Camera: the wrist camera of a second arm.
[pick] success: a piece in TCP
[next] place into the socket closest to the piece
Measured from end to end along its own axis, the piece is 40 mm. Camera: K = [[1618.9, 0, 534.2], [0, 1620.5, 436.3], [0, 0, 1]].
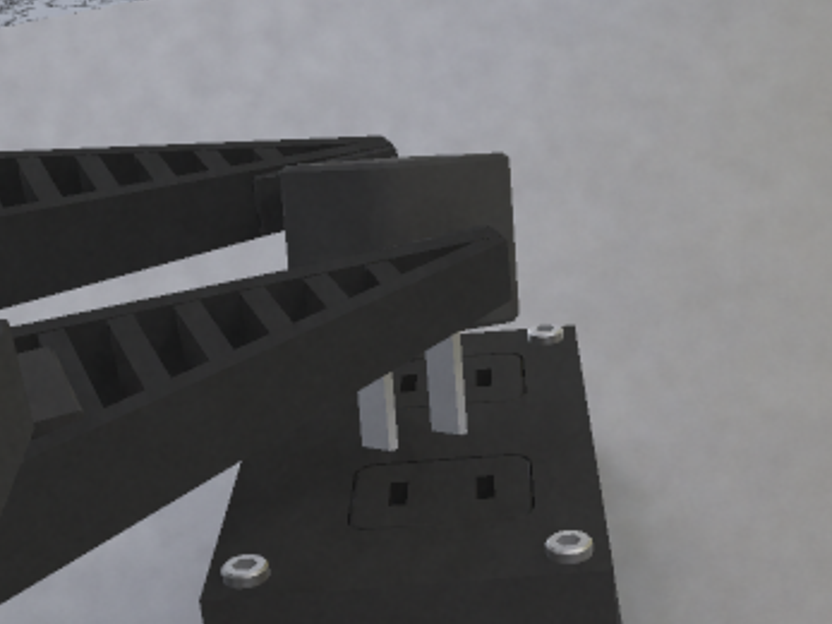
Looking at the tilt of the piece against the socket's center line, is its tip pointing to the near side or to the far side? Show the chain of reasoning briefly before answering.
If it were straight, the piece would be seen about 65° from end-on
It's seen about 79° from end-on
Its back end leans 79 - 65 = 14° to the far side, so its tip points to the near side
Final answer: near side
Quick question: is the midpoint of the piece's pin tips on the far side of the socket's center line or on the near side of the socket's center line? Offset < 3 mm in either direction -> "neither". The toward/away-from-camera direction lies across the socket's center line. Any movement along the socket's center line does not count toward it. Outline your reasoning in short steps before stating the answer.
Tip at (415, 442), socket at (441, 490)
Gap along the axis ≈ 8.4 mm
Pushed straight in, it lands at (421, 494)
Its miss has a component of 1.4 px to the near side
Scale that way ≈ 3.07 px/mm
Offset = 1.4 / 3.07 = 0.5 mm
Final answer: neither
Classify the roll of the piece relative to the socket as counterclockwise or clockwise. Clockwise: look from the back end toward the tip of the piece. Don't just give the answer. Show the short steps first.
Across its tip, its midline runs from (376, 451) to (453, 433)
Matched to the socket, that would run from (365, 445) to (464, 438)
So it's rolled about 42° counterclockwise
Final answer: counterclockwise
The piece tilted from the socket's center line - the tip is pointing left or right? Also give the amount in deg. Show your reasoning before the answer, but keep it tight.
Tip at (415, 442)
30 mm back along its center line: (399, 231)
If it were straight, that would be at (394, 241)
The difference has a component of 5.9 px right
At about 7.29 px/mm, that's 5.9 / 7.29 = 0.8 mm
Its back end leans asin(0.8 / 30) = 2° that way, so its tip points left
Final answer: 2 degrees left
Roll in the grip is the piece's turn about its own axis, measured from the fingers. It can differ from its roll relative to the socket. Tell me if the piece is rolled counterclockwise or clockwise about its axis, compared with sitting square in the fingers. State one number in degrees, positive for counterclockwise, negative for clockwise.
18
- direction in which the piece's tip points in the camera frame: [0.06, 0.98, 0.19]
